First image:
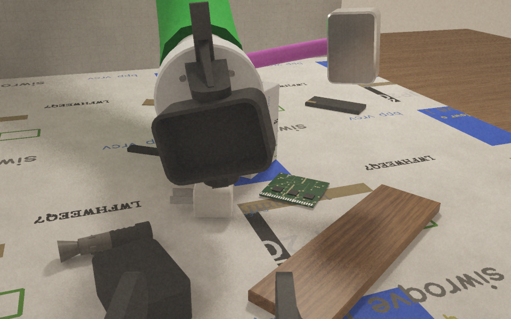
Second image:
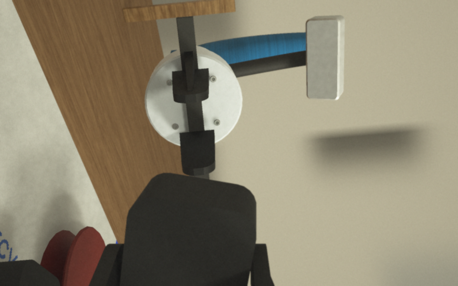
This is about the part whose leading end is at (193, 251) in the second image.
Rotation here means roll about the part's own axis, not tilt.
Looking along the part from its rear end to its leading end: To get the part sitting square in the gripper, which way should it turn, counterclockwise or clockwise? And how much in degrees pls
counterclockwise, 9 deg
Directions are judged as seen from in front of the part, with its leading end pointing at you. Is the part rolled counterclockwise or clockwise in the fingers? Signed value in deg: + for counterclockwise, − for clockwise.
9
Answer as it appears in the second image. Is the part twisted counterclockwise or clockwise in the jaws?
clockwise
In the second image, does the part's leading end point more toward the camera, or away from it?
away
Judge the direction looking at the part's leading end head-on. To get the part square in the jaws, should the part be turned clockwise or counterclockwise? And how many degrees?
clockwise, 9 deg
